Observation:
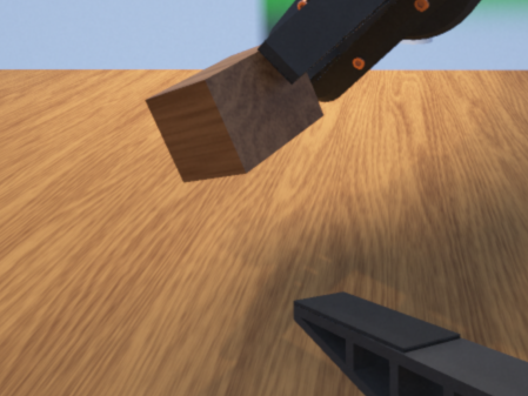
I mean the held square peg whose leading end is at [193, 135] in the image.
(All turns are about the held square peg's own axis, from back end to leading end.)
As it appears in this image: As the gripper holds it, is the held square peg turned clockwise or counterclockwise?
clockwise
